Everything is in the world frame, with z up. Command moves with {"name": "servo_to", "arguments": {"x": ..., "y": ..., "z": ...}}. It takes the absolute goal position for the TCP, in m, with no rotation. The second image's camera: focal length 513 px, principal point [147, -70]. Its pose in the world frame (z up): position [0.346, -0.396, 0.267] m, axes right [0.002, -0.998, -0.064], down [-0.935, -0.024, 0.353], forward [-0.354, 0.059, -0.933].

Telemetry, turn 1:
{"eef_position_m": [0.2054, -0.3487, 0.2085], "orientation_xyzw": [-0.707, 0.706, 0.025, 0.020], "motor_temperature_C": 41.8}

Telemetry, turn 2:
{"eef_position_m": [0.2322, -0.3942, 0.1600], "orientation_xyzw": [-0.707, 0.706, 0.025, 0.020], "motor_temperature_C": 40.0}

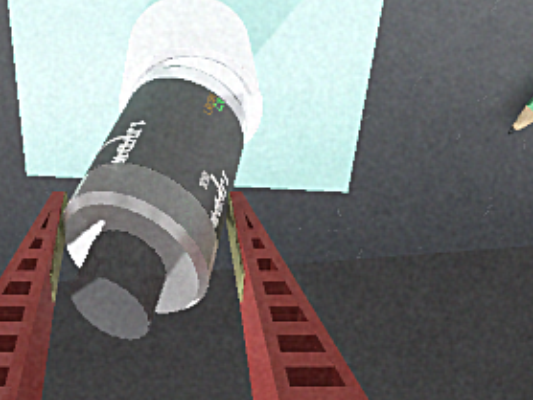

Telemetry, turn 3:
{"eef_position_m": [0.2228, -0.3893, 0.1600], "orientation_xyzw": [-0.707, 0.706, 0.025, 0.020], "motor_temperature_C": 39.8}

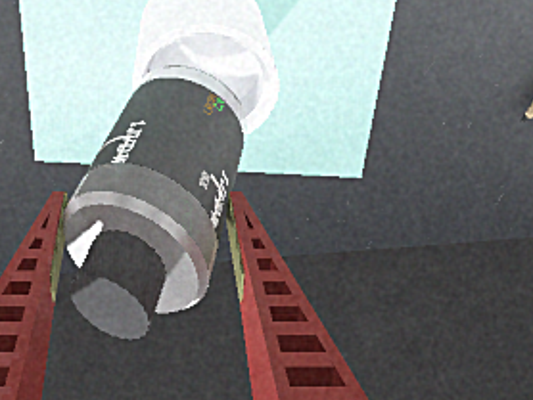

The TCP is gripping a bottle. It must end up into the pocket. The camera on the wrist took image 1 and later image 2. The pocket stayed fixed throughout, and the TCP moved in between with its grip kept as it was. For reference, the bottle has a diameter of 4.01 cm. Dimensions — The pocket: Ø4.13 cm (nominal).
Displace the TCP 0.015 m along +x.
{"name": "servo_to", "arguments": {"x": 0.2378, "y": -0.3893, "z": 0.1600}}
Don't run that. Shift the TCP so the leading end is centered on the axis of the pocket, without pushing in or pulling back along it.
{"name": "servo_to", "arguments": {"x": 0.2276, "y": -0.3945, "z": 0.1600}}
